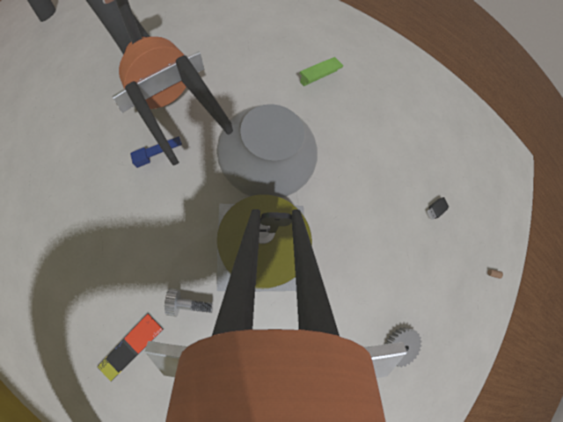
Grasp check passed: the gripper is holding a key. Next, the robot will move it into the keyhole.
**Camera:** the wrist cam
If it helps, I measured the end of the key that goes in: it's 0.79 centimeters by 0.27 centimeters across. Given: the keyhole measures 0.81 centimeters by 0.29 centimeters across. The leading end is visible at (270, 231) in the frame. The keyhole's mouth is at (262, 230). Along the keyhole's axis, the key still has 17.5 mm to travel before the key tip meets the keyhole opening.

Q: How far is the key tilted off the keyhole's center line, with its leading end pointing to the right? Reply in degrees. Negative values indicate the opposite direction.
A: 0
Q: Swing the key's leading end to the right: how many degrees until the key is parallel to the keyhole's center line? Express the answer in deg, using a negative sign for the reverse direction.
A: 0
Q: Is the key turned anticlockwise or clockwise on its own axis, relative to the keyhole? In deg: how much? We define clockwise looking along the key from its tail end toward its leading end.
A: Can't tell exactly from this view: probably between 15 degrees clockwise and 14 degrees anticlockwise. I'd look again from closer, or from another side.
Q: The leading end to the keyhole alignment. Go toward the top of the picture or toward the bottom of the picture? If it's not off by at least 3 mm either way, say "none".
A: up
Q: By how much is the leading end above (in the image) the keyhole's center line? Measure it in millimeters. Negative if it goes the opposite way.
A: -5
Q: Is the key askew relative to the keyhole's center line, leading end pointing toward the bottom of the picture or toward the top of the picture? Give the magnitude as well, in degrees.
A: 0 degrees
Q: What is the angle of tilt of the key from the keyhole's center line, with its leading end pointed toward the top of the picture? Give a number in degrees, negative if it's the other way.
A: 0
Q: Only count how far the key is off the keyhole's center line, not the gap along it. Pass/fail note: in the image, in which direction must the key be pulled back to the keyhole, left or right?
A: Left
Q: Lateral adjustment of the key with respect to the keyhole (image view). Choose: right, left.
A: Left
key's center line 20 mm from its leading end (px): (273, 225)
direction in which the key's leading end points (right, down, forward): [-0.14, 0.32, 0.94]
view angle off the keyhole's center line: 15 degrees
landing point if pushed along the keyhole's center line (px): (268, 236)
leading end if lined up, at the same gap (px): (264, 225)
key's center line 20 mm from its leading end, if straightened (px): (273, 225)
